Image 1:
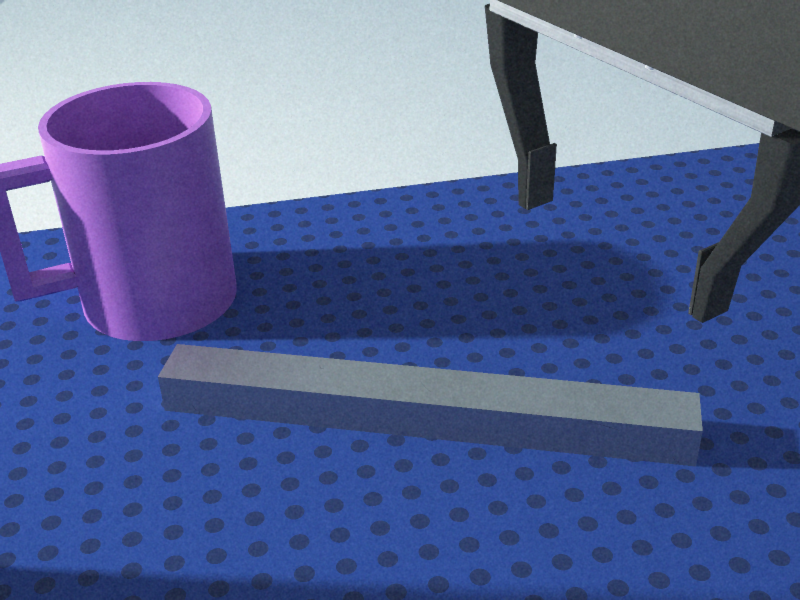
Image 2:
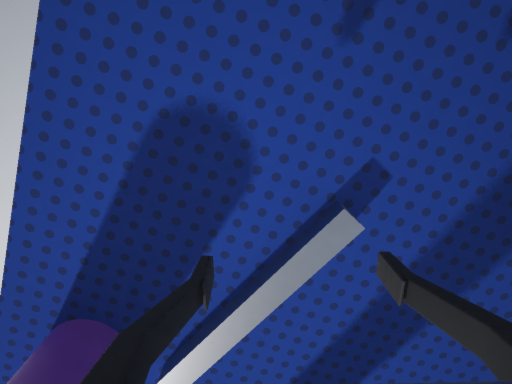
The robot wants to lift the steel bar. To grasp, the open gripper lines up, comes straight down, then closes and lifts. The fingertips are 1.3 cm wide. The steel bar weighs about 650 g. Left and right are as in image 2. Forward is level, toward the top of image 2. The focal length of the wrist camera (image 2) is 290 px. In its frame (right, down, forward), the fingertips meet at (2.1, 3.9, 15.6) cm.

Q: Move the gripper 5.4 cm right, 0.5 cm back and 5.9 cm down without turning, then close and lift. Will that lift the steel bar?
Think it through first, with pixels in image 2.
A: Open fingertips: (297, 228) and (415, 225)
Their height above the table: 0.7 cm
Way in: clear.
The fingers overlap it by 1.1 cm from their tips.
They meet a corner or a slope.
That's too steep for friction to hold.
Answer: No

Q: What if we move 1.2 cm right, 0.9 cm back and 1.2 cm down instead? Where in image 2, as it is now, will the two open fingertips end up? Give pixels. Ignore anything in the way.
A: (237, 268) and (386, 265)

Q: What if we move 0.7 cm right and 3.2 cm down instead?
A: (231, 239) and (367, 236)

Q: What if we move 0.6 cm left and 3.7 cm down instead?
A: (211, 236) and (345, 233)

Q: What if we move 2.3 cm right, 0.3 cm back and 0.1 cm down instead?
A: (256, 270) and (417, 266)

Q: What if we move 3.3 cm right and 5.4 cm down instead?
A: (269, 224) and (391, 222)

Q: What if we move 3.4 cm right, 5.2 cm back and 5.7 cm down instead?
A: (268, 284) and (381, 281)

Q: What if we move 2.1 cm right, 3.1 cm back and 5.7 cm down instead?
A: (253, 260) and (368, 257)
